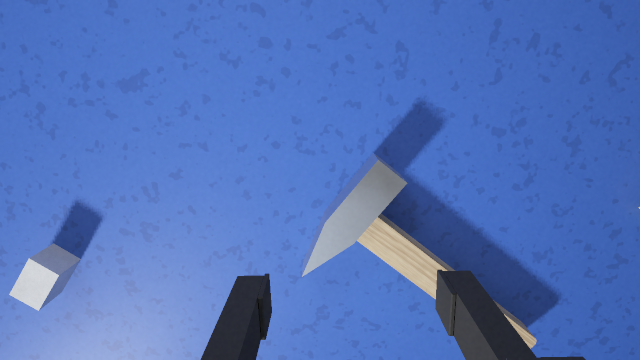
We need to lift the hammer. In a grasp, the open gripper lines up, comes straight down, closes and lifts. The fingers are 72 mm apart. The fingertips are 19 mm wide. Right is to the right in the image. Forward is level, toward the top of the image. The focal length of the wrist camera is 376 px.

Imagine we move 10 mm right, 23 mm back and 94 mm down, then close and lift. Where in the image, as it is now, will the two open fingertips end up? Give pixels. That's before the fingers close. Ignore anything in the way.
(305, 248) and (409, 246)

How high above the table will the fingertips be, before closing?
12 mm

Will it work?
No.
